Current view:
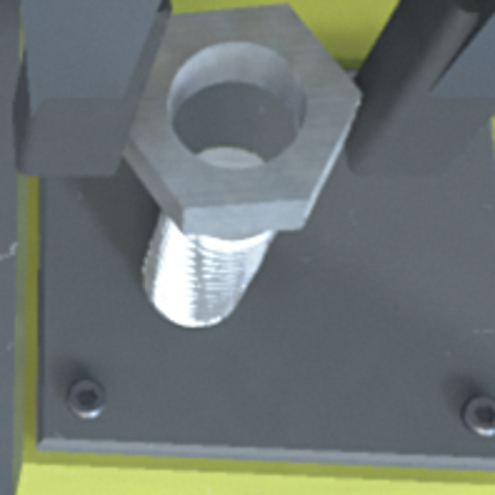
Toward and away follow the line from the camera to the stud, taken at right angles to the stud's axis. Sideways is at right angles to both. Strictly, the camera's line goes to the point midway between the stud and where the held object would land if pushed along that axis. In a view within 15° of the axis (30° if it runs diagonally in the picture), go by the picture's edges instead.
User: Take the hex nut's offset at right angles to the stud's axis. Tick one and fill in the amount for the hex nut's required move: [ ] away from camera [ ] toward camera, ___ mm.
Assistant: Toward camera, 1 mm
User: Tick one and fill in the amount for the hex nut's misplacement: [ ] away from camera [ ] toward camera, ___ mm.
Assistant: Away from camera, 1 mm
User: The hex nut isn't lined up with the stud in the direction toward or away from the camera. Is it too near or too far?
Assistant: Too far
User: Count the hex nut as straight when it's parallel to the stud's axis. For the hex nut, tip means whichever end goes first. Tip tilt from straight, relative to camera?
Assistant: 9.8° away from the camera.
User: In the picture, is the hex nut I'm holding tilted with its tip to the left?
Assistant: No
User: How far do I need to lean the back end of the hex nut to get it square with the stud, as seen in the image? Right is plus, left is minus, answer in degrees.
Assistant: 4.7°
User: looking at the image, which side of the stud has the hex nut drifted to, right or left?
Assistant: left
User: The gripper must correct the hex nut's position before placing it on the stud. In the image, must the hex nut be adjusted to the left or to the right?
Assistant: To the right
